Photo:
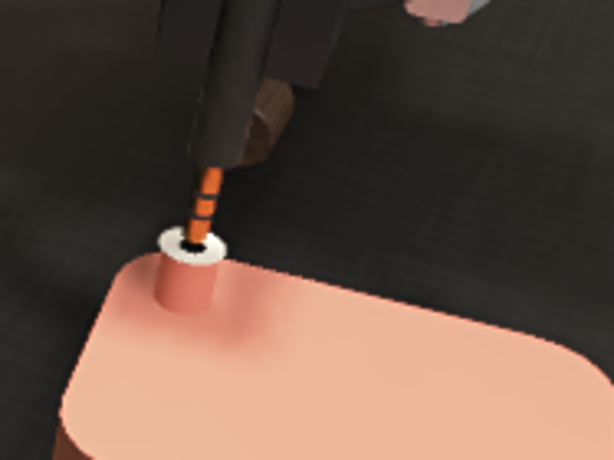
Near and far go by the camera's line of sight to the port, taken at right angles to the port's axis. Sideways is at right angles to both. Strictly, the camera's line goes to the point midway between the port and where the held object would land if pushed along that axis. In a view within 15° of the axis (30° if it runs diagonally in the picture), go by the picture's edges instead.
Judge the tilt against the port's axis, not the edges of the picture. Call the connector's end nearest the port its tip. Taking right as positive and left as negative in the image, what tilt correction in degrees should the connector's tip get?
2°
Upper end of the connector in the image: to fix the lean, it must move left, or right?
left
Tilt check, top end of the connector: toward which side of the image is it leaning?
Right
